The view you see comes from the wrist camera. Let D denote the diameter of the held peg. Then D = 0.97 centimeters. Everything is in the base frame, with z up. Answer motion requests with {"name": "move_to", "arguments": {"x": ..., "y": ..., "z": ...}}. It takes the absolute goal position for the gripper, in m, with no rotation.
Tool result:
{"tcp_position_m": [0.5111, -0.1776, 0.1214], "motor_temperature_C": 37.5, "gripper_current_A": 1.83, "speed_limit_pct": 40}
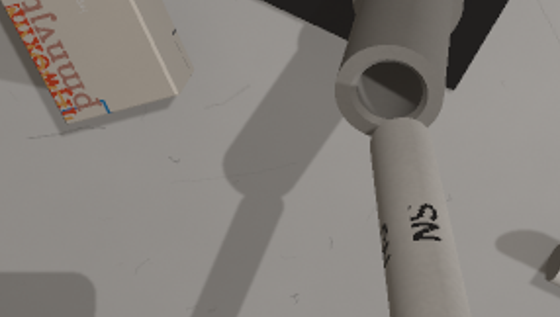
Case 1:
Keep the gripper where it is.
{"name": "move_to", "arguments": {"x": 0.5111, "y": -0.1776, "z": 0.1214}}

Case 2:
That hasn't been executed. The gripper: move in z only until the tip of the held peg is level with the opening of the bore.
{"name": "move_to", "arguments": {"x": 0.5111, "y": -0.1776, "z": 0.1167}}
